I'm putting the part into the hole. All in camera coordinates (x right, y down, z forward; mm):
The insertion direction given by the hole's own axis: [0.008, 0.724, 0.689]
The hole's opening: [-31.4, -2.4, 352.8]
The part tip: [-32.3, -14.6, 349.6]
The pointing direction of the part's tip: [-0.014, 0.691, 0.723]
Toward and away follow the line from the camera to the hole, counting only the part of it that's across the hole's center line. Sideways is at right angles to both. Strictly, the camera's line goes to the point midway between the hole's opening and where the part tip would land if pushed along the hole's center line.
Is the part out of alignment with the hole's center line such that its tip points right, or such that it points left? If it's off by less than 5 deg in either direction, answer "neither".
neither
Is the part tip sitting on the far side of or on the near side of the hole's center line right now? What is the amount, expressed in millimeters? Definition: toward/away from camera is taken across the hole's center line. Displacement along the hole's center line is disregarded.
far side, 6.1 mm
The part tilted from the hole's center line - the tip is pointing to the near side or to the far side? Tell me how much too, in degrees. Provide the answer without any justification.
far side, 3 deg
